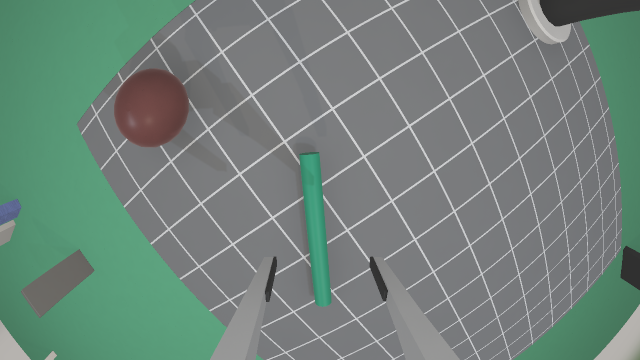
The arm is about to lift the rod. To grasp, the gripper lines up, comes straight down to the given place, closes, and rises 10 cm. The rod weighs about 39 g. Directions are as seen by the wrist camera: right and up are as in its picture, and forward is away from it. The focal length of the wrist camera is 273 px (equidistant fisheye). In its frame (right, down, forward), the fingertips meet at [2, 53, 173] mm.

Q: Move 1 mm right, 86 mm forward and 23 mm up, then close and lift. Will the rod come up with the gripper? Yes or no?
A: Yes

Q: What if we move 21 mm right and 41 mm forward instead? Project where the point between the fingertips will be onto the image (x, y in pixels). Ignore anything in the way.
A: [349, 246]

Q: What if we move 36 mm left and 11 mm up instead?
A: [268, 245]

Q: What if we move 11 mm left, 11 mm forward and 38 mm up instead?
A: [307, 203]

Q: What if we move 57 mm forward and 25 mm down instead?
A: [322, 270]

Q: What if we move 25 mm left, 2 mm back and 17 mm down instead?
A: [285, 286]

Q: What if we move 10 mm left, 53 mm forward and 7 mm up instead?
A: [310, 235]

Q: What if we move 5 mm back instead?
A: [323, 264]
